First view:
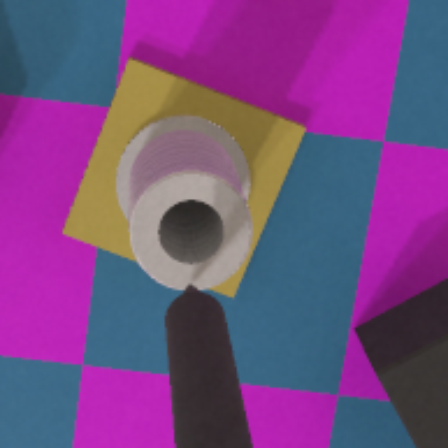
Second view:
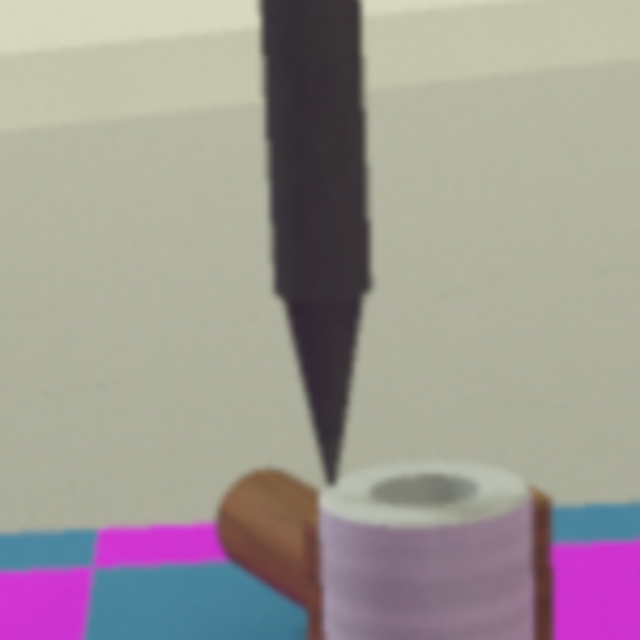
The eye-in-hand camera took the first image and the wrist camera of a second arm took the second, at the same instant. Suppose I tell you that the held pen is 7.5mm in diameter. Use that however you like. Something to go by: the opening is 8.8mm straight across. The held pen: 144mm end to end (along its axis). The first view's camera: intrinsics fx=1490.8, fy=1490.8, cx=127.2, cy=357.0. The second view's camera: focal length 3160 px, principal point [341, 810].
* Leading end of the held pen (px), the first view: [190, 286]
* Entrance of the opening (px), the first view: [191, 232]
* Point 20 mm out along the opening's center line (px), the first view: [198, 272]
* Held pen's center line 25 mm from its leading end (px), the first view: [198, 344]
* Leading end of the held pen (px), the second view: [331, 486]
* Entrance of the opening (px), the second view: [424, 490]
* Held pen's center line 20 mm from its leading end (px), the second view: [320, 229]
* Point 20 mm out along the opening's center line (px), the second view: [415, 235]
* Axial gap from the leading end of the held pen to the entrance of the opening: 0.9 mm
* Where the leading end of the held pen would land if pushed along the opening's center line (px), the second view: [332, 497]
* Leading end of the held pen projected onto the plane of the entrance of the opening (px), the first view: [190, 284]

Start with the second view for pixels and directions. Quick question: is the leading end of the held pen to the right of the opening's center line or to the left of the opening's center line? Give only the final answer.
Left

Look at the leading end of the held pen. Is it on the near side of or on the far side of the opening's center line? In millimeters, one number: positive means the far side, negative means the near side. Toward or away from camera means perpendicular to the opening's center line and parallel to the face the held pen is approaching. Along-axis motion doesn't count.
-1.0

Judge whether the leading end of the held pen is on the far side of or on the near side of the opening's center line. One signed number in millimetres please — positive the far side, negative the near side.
-1.0

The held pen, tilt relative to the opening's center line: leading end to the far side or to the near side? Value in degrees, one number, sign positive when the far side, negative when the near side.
0
